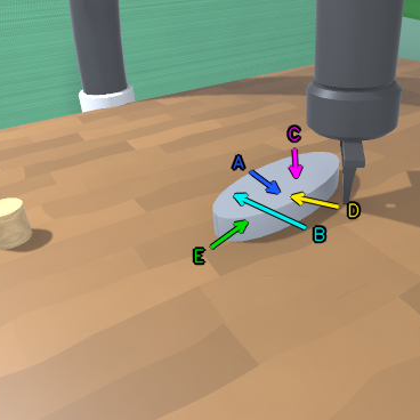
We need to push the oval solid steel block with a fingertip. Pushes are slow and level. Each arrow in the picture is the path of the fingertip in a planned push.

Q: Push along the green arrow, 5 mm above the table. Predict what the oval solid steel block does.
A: It slides along with almost no turn.

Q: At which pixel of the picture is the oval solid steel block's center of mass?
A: [281, 191]

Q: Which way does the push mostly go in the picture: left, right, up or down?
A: right

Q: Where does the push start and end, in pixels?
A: From [212, 246] to [245, 222]
